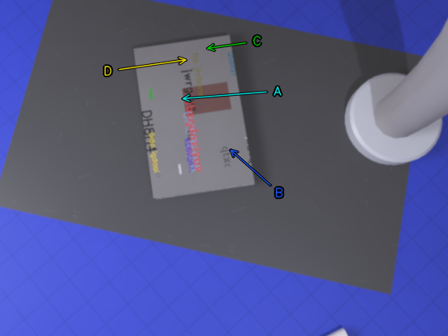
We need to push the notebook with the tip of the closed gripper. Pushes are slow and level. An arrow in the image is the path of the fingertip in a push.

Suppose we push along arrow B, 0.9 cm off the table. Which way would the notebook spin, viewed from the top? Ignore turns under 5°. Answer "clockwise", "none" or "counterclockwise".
clockwise
